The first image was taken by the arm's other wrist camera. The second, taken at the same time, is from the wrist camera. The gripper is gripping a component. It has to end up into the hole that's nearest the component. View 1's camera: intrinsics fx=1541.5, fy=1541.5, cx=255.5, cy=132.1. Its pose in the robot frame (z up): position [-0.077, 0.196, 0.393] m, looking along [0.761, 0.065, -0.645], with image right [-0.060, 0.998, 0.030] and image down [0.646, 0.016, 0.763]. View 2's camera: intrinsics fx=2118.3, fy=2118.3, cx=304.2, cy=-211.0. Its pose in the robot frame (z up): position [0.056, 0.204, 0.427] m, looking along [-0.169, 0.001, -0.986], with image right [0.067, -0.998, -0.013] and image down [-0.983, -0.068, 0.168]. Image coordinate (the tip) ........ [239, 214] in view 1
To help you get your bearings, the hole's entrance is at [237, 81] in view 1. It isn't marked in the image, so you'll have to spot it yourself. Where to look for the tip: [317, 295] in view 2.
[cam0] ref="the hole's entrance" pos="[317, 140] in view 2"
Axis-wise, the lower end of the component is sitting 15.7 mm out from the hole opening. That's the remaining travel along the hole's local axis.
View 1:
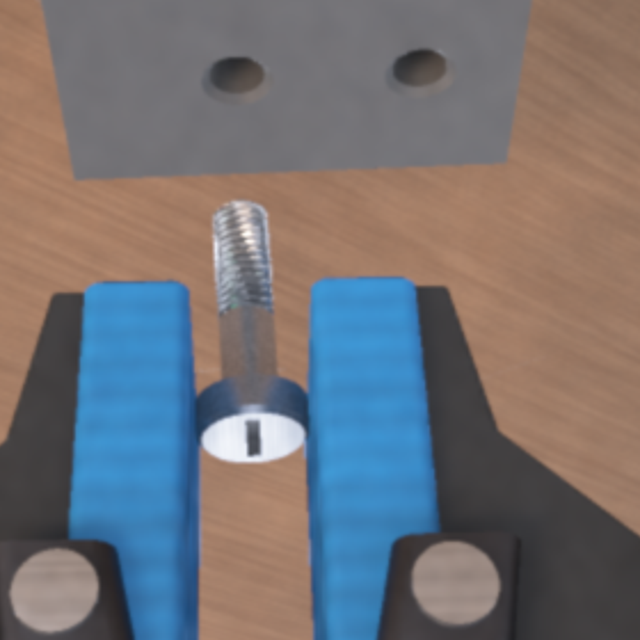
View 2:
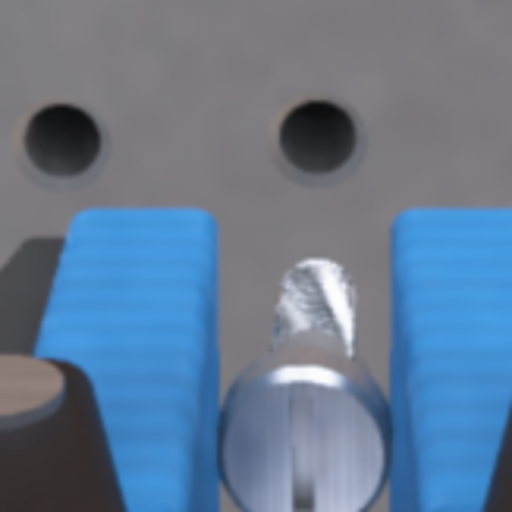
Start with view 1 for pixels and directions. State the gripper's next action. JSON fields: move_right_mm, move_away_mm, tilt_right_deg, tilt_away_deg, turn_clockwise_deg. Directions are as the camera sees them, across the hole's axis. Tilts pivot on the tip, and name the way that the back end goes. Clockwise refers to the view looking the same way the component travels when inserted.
{"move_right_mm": 0.1, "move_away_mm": 2.8, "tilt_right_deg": -2, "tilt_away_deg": -2, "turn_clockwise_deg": 0}

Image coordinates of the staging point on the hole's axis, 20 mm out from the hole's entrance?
[243, 285]

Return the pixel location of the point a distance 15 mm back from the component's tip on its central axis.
[251, 396]

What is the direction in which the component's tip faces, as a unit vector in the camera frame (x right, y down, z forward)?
[-0.06, -0.78, 0.62]

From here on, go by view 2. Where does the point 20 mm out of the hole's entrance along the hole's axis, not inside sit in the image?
[314, 277]

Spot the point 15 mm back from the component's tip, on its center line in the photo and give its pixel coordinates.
[306, 424]

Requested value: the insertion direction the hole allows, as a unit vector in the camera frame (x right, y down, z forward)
[0.01, -0.17, 0.99]

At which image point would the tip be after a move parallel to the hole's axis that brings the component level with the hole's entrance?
[319, 186]

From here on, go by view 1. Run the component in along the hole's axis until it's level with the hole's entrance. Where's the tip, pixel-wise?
[235, 57]

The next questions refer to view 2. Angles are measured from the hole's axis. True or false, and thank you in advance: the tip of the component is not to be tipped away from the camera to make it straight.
True

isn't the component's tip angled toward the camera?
no
